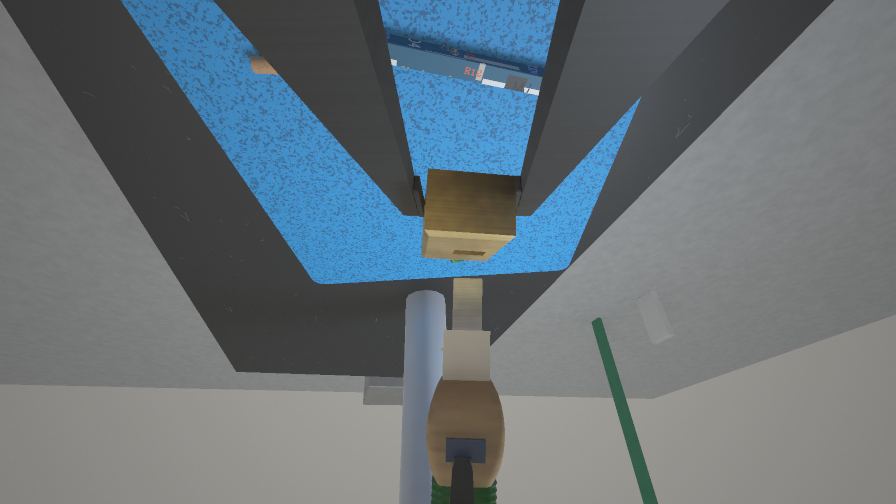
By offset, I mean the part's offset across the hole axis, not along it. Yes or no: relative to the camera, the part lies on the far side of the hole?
Yes
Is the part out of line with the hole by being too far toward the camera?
No
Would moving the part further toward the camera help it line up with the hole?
Yes
